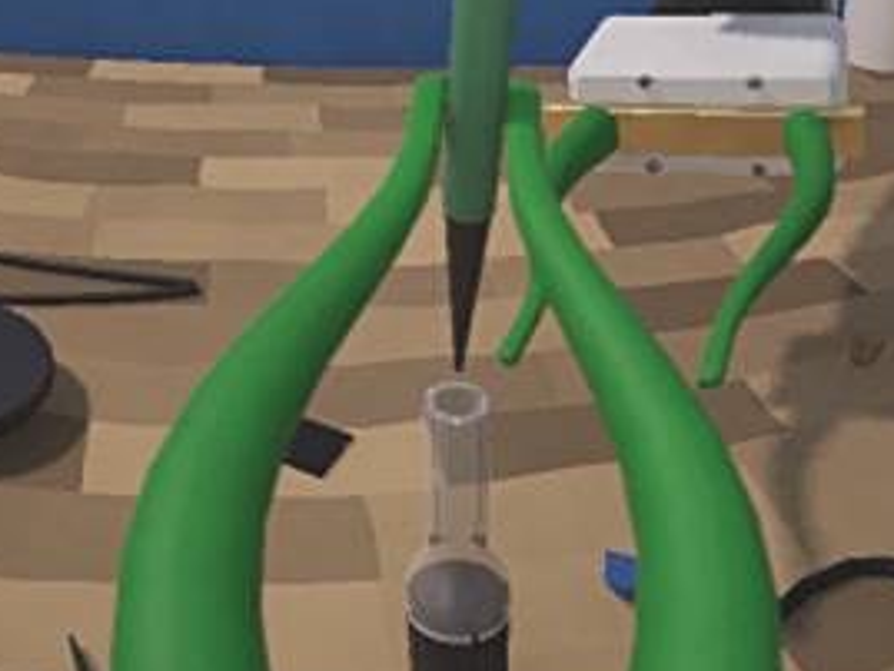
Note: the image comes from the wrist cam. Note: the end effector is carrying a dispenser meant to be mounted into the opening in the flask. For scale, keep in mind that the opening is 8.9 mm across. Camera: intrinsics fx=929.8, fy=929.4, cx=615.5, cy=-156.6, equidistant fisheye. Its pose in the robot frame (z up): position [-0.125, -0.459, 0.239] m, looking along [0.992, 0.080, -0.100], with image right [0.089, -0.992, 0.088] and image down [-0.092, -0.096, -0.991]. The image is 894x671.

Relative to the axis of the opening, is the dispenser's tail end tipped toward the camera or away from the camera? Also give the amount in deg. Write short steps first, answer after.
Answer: If it were straight, the dispenser would be seen about 51° from end-on
It's seen about 40° from end-on
Its tail end leans 51 - 40 = 11° toward the camera, so its lower end points away from the camera
Answer: Toward, 11°
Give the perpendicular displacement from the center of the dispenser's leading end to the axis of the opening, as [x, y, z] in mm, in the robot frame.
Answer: [-3.7, -0.8, 0.0]
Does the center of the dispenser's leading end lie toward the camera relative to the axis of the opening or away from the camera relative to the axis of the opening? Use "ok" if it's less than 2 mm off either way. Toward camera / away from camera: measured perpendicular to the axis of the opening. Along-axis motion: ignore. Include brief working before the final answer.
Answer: Lower end at (458, 369), opening at (458, 400)
Gap along the axis ≈ 4.8 mm
Pushed straight in, it lands at (458, 388)
Its miss has a component of 12.3 px away from the camera
Scale that way ≈ 3.28 px/mm
Offset = 12.3 / 3.28 = 3.8 mm
Answer: Away
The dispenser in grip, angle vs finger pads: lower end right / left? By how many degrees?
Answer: 0°
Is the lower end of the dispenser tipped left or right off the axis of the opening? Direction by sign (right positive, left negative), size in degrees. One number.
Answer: -1
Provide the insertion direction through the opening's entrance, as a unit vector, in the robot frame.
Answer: [0.00, 0.00, -1.00]
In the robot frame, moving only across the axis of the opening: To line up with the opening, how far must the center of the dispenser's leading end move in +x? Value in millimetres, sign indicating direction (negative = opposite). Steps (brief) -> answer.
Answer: Move right ≈ 0.0 mm, along [0.22, -0.97, 0.00]
Move away from the camera ≈ -3.7 mm, along [0.97, 0.22, 0.00]
x: 0.0 × 0.22 + -3.7 × 0.97 = -3.6 mm
Answer: -3.6
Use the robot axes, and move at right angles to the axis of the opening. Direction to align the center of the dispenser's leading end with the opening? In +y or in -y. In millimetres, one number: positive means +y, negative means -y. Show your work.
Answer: Move right ≈ 0.0 mm, along [0.22, -0.97, 0.00]
Move away from the camera ≈ -3.7 mm, along [0.97, 0.22, 0.00]
y: 0.0 × -0.97 + -3.7 × 0.22 = -0.8 mm
Answer: -0.8
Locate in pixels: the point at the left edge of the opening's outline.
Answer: (434, 399)
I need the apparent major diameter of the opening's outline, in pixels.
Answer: 48 px
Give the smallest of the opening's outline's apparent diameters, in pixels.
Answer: 29 px
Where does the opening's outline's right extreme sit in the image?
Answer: (482, 401)
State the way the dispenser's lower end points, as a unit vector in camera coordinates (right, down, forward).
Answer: [-0.14, 0.95, 0.29]
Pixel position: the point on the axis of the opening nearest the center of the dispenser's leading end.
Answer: (458, 381)
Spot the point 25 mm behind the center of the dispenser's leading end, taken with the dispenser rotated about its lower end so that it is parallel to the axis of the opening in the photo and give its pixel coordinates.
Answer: (461, 260)
